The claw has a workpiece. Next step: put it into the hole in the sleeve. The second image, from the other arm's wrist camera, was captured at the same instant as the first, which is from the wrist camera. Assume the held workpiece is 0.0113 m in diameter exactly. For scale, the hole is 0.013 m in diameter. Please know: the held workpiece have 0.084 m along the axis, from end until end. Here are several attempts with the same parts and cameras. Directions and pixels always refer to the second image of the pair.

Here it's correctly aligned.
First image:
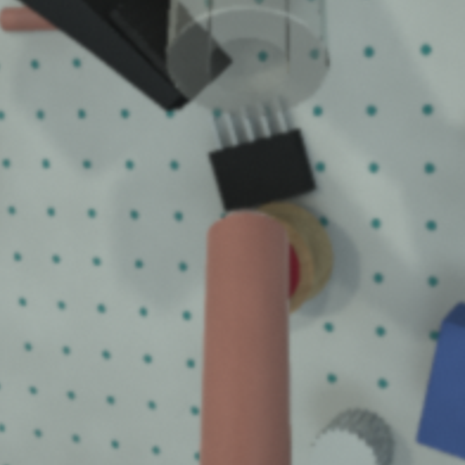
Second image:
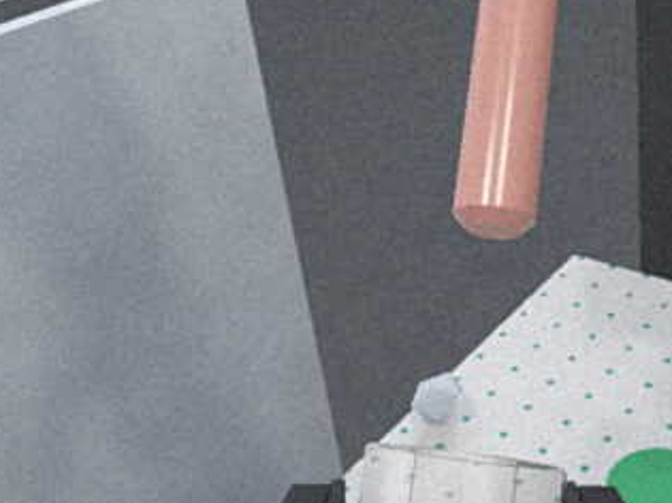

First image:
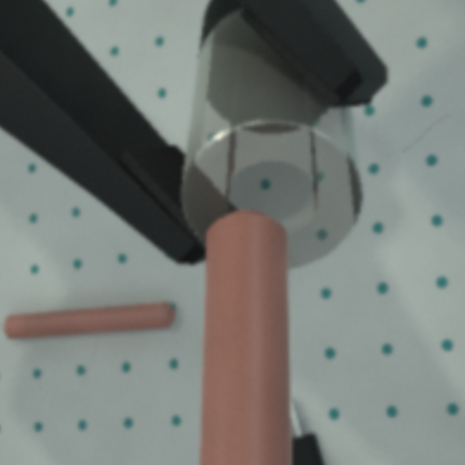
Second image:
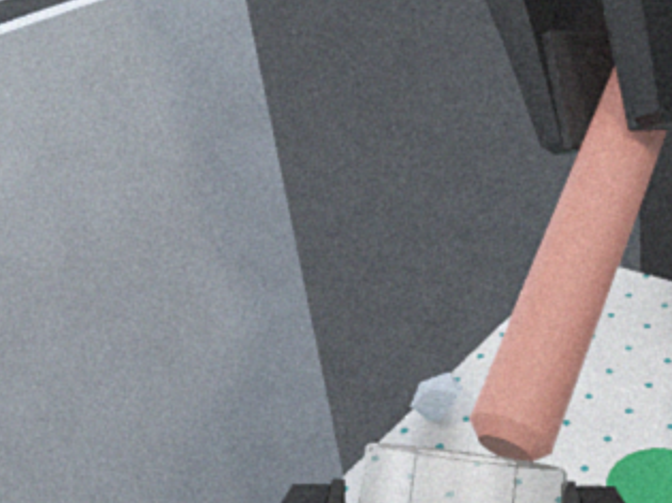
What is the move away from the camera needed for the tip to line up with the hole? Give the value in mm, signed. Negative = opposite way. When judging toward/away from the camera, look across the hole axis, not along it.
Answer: 0.4
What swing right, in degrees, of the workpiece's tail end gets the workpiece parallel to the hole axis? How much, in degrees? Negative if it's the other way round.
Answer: -15
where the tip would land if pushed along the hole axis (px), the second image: [503, 461]
